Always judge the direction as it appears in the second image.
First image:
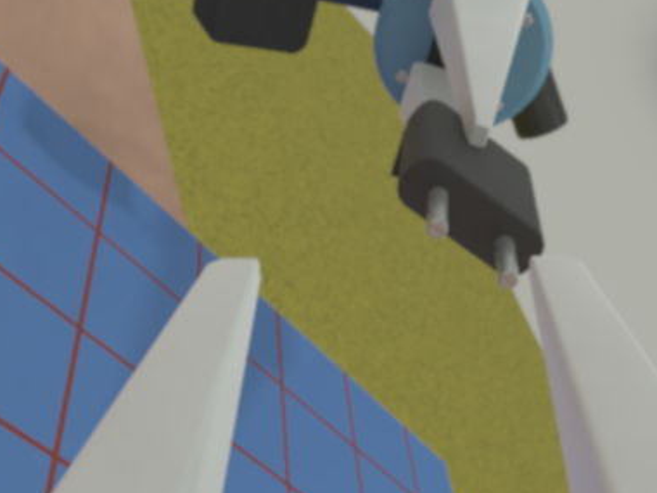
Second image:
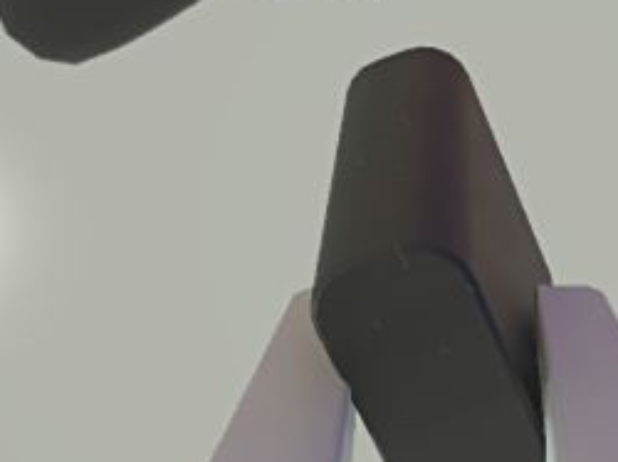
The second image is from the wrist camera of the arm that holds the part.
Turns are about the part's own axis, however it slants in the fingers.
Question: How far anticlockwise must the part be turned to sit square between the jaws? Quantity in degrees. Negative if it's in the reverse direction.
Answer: -21
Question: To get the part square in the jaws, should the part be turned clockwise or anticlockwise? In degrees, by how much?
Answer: Clockwise, 21°
